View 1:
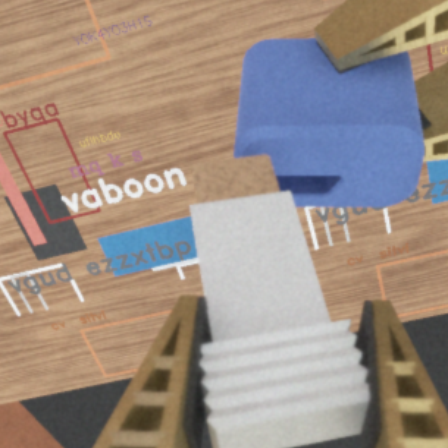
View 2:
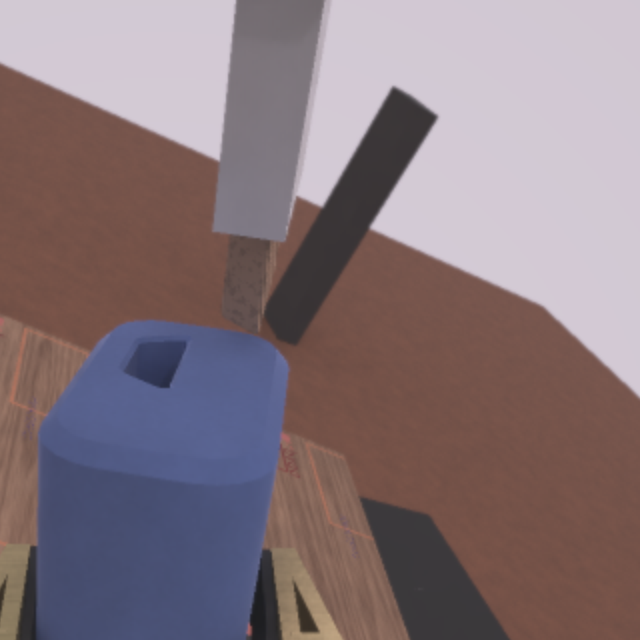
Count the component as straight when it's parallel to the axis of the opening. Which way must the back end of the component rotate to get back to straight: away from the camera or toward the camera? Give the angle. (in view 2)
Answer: Away from the camera, 13°

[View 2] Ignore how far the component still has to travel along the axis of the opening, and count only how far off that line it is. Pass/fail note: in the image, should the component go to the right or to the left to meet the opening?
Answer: To the left

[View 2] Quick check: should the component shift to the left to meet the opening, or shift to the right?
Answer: It should shift to the left.

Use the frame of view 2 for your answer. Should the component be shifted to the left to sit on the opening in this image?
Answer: Yes

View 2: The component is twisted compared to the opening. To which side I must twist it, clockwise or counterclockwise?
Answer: Counterclockwise

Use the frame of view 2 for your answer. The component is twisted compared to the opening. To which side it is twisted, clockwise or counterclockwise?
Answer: Clockwise

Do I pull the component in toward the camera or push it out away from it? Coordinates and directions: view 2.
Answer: Pull it in toward the camera, 14.1 mm.
